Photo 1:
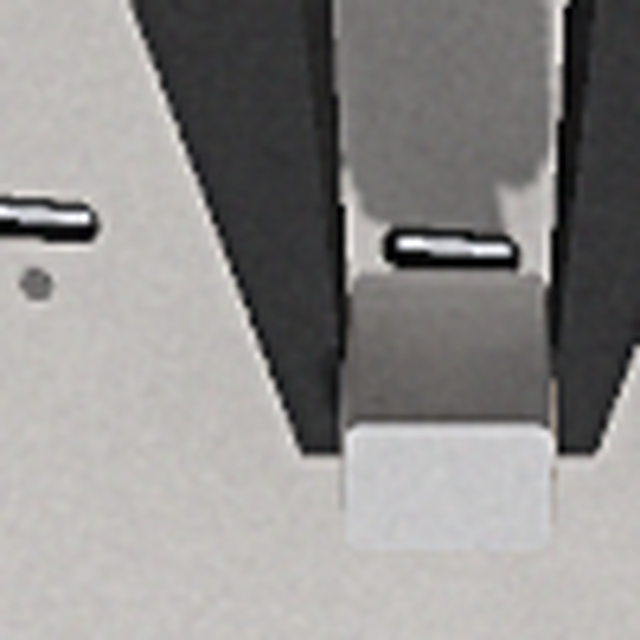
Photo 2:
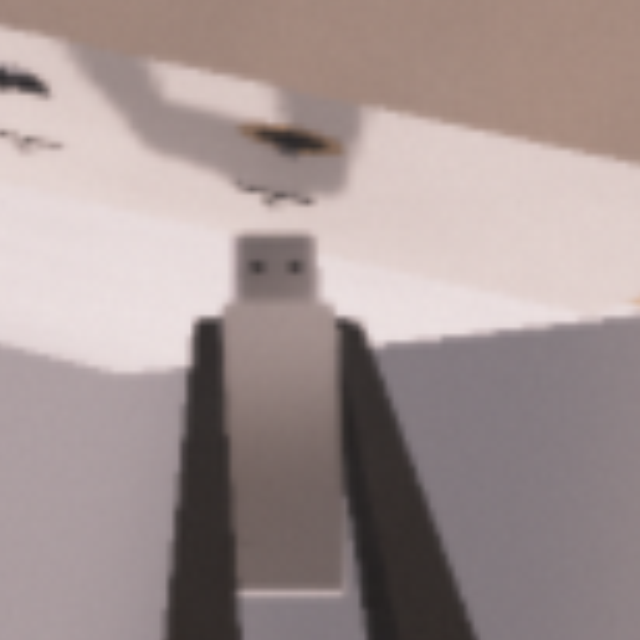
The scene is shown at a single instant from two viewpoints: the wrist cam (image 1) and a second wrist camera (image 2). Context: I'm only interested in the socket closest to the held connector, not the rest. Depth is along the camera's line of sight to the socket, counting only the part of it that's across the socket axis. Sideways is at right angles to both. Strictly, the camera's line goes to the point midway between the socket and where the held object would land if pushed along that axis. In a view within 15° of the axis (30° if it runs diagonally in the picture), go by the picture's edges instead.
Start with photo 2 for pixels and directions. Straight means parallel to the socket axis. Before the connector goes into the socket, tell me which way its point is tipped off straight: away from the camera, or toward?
Away

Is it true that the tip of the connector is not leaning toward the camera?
Yes

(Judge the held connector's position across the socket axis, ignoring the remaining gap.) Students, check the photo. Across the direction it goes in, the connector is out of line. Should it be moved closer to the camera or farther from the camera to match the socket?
Closer

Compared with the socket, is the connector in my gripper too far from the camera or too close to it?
It's too far from the camera.

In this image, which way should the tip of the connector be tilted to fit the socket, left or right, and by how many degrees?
Right, 13 degrees

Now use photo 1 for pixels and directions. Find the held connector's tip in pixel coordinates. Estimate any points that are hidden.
[448, 288]

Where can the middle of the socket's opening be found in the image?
[450, 252]

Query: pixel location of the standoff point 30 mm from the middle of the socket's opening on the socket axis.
[320, 482]

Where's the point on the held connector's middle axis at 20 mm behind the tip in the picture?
[448, 409]

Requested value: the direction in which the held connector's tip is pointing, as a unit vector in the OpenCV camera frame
[0.00, -0.44, 0.90]

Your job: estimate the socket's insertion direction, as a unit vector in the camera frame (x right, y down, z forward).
[0.22, -0.51, 0.83]

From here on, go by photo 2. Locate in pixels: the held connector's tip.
[274, 234]

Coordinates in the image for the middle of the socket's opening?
[274, 194]

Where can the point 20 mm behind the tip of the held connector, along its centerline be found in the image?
[281, 456]

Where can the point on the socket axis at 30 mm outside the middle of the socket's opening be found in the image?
[211, 524]

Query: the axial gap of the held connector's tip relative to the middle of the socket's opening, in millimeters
3.7

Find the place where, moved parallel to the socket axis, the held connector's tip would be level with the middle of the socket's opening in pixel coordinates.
[281, 197]

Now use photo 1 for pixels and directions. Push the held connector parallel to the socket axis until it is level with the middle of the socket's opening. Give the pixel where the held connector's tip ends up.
[462, 263]
